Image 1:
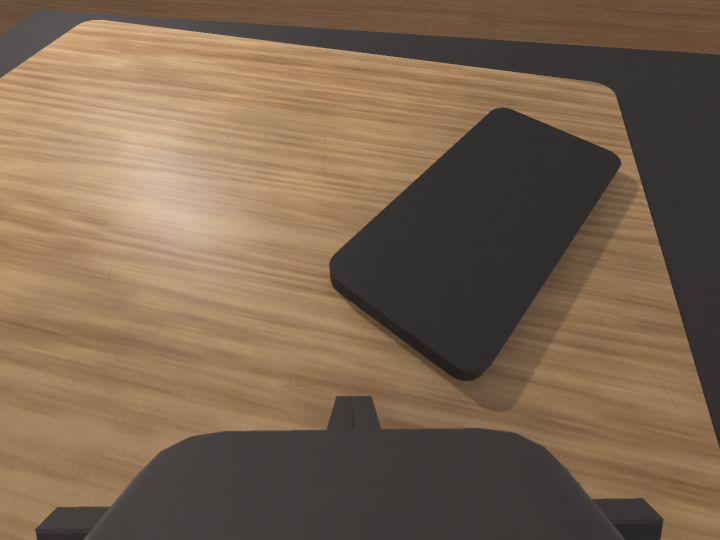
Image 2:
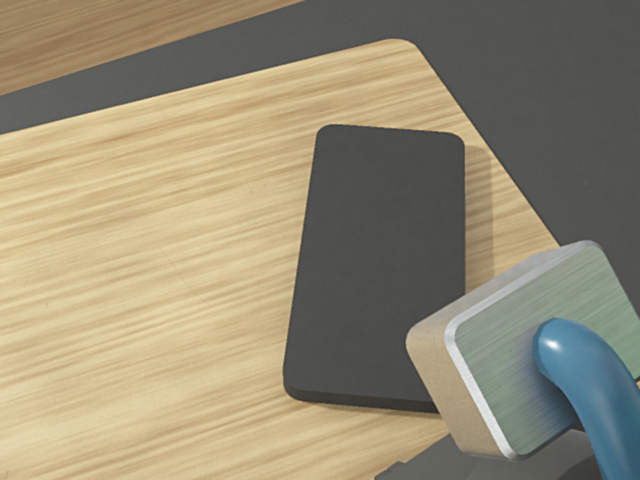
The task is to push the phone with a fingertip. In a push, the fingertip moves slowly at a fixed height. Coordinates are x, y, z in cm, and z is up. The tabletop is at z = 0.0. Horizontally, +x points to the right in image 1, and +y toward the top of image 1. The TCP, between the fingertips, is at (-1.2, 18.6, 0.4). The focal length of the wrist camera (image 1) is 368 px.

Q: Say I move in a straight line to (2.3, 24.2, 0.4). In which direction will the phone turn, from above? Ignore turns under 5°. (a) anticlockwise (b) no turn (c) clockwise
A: b
